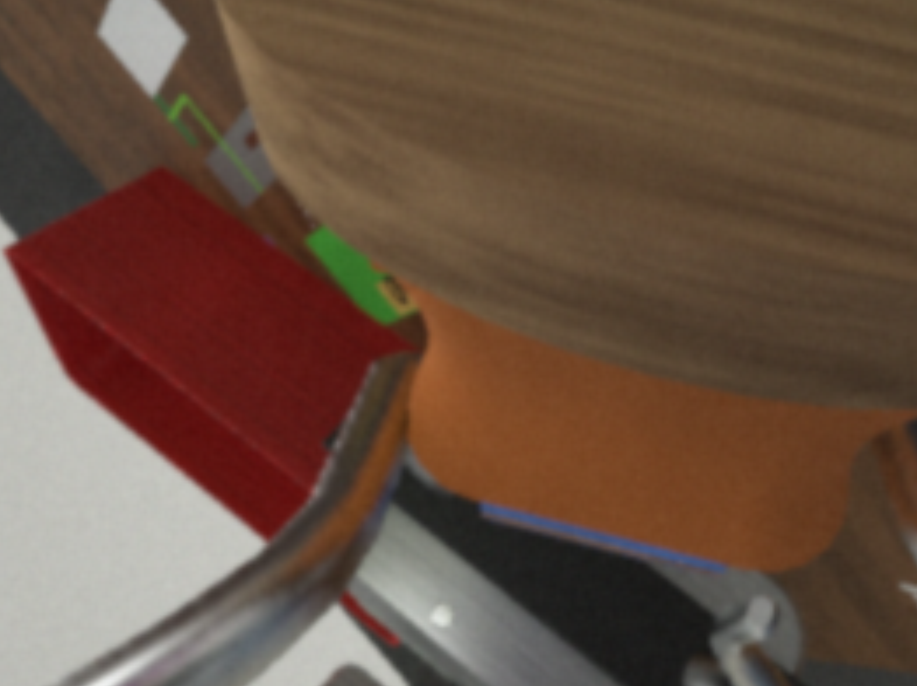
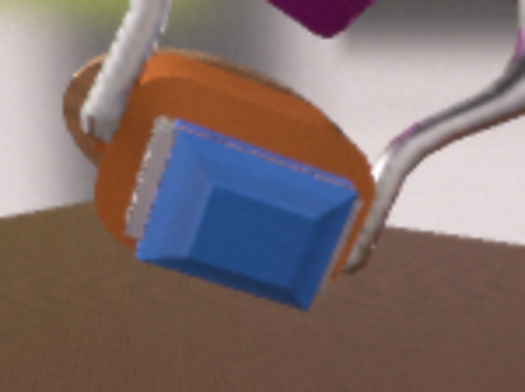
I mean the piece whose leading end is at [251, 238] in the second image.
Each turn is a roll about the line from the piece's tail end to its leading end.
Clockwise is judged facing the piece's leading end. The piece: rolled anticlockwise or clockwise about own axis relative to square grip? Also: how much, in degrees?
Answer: 12° anticlockwise
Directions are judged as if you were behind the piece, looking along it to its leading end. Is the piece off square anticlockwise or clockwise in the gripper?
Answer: Clockwise
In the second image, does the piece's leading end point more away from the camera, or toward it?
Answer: Toward
